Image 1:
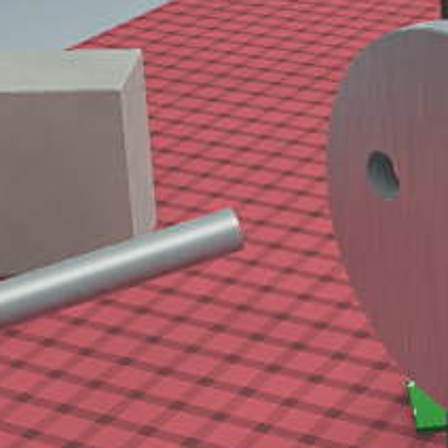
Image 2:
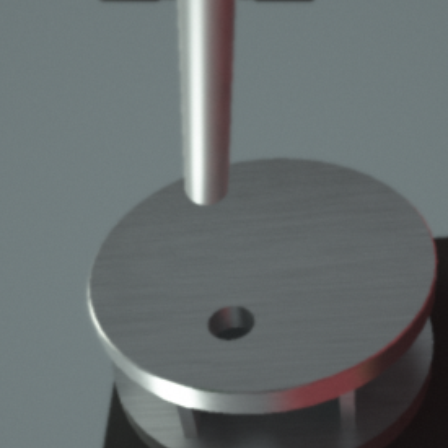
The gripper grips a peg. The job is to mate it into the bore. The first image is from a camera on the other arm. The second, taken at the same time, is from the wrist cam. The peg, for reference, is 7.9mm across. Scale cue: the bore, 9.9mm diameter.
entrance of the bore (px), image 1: (382, 175)
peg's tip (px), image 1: (236, 228)
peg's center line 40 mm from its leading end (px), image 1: (10, 302)
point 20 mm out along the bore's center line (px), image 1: (297, 205)
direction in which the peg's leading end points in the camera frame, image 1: [0.91, -0.29, 0.31]
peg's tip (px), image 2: (206, 186)
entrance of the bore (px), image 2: (231, 322)
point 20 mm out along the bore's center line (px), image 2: (218, 250)
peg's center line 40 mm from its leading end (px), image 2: (206, 21)
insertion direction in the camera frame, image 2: [0.14, 0.72, 0.68]
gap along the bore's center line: 0.0341 m
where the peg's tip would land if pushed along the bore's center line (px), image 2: (230, 318)
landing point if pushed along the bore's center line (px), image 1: (387, 176)
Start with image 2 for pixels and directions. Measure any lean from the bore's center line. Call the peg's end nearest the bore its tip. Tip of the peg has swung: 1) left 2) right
1
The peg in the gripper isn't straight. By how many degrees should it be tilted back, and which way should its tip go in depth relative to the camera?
19°, tip toward the camera
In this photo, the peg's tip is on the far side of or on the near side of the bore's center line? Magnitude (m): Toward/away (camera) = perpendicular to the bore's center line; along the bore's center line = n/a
far side, 0.0014 m
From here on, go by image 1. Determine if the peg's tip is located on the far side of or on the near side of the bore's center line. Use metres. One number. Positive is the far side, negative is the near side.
-0.0013
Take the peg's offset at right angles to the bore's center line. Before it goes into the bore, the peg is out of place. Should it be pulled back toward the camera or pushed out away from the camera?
Pushed out
